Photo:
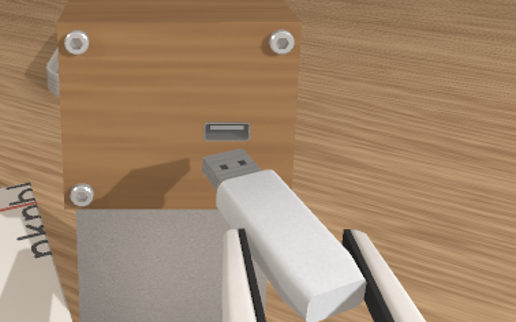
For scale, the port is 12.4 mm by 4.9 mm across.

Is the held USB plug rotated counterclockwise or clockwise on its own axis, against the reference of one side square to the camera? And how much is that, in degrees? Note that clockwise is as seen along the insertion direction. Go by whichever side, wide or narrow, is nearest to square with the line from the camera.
Clockwise, 35°

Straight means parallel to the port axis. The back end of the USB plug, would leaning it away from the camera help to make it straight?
No

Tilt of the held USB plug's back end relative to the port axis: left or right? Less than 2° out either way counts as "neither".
Right

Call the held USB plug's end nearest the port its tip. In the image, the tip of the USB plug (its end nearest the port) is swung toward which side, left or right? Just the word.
left

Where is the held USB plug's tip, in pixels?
(222, 159)

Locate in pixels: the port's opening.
(227, 131)

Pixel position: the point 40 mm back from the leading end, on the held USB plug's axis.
(315, 275)

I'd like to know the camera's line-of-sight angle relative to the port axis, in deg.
30°

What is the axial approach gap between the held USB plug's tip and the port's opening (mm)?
12.2 mm

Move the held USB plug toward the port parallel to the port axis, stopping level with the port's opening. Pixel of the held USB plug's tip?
(216, 136)

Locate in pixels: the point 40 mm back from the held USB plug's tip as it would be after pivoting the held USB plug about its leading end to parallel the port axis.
(247, 270)
